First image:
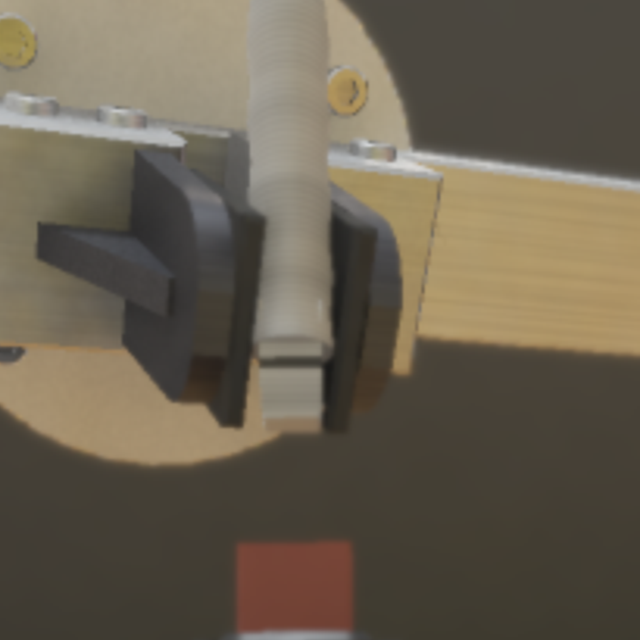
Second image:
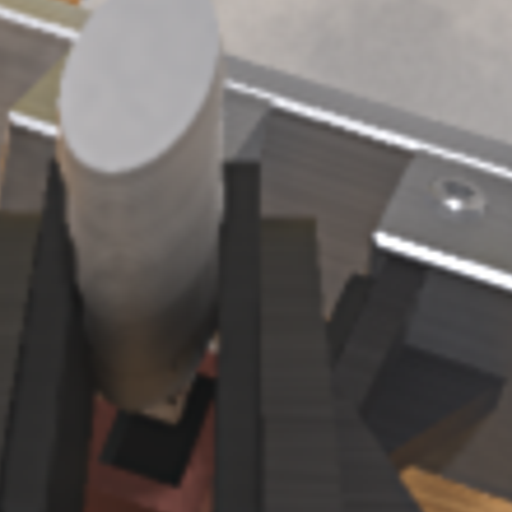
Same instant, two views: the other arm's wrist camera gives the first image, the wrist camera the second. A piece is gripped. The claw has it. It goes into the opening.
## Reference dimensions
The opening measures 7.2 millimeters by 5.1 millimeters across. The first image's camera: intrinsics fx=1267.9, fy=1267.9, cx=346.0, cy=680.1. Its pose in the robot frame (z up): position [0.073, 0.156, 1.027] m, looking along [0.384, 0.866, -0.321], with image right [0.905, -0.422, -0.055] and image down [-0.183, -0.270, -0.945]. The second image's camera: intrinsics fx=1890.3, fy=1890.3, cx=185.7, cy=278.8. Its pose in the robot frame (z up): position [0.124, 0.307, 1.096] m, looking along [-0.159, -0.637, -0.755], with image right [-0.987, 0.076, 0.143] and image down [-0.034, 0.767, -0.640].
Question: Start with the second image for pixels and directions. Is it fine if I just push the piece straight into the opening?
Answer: Yes. It's lined up and straight, so slide it straight in.
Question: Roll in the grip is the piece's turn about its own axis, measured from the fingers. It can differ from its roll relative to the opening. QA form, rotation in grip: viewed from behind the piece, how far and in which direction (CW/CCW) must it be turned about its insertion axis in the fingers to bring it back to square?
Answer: 18.2° CCW
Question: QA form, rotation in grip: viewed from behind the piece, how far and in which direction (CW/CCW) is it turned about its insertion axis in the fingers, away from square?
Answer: 18.2° CW
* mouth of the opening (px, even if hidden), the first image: (295, 549)
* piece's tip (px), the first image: (292, 425)
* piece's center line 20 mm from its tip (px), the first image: (289, 157)
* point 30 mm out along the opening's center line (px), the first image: (289, 149)
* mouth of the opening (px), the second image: (159, 420)
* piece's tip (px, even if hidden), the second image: (158, 360)
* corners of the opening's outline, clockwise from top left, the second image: (140, 352), (220, 379), (179, 489), (96, 461)
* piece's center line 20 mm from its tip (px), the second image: (147, 193)
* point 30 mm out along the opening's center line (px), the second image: (145, 190)
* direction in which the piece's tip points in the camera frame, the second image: [0.01, 0.41, 0.91]
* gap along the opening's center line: 9.3 mm
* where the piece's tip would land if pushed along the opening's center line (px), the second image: (161, 418)
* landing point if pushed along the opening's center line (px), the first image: (294, 549)
